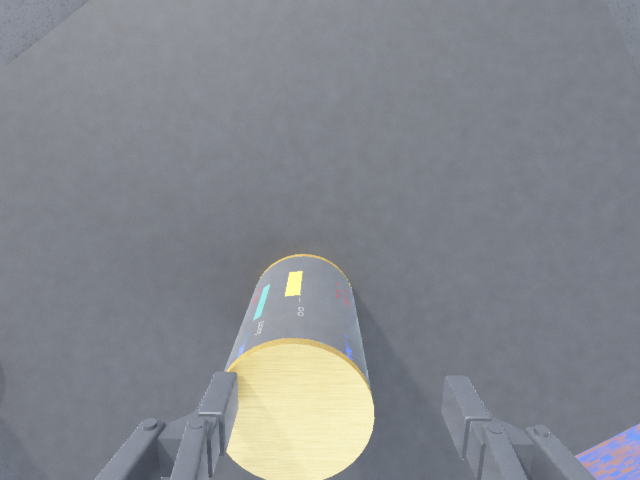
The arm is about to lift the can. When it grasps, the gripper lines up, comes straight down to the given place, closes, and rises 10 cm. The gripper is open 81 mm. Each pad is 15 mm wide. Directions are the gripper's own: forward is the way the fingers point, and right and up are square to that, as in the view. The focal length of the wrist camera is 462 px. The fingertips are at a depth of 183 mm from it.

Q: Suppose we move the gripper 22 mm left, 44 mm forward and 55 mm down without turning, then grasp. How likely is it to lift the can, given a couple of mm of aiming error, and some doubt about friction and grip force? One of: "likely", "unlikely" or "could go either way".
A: unlikely

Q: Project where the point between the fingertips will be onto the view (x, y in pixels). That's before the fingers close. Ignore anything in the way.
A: [291, 436]
